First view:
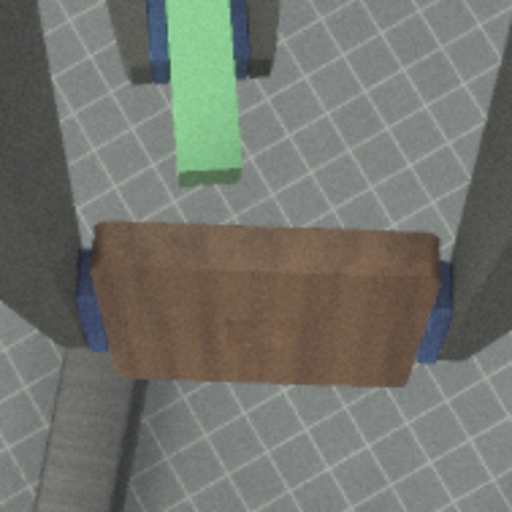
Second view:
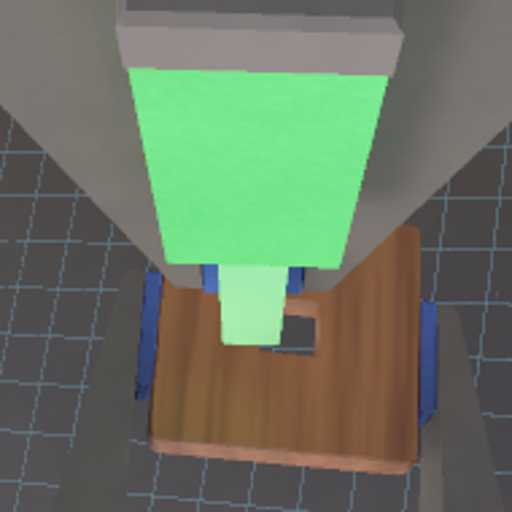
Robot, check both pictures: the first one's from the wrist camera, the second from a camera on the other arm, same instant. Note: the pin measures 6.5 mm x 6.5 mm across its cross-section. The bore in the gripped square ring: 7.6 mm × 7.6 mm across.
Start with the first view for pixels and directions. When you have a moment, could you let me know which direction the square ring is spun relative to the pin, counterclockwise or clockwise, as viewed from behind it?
Counterclockwise
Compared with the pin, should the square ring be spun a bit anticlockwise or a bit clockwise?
clockwise
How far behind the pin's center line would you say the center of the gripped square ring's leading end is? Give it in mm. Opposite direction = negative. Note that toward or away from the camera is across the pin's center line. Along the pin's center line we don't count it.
+2.0
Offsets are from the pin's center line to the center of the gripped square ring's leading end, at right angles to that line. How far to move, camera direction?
2.0 mm toward the camera.
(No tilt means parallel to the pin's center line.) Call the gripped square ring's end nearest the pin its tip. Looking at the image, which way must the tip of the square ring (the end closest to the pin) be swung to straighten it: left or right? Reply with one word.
left
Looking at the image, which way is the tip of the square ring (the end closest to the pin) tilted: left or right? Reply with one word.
right
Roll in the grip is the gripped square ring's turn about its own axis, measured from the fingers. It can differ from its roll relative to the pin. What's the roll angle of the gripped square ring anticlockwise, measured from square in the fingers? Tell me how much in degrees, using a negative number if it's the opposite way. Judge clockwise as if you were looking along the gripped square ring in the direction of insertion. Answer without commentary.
0
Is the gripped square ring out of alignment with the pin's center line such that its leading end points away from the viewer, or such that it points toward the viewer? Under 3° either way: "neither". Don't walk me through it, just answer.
away
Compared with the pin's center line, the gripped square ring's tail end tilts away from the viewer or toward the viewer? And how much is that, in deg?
toward, 12°
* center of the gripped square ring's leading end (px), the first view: (265, 290)
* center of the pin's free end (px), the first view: (210, 177)
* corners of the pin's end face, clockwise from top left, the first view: (179, 171), (242, 167), (239, 183), (179, 187)
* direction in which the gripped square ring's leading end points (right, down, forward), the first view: [0.03, -0.95, 0.31]
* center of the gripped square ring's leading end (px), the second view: (290, 326)
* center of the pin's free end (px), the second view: (251, 317)
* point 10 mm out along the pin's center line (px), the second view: (251, 335)
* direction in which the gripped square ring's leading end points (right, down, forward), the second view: [0.14, -0.39, -0.91]
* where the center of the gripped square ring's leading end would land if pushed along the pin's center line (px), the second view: (294, 304)
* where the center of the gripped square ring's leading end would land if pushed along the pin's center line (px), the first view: (256, 178)
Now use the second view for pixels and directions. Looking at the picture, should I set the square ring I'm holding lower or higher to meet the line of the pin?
lower
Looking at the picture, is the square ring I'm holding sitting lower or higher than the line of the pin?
higher
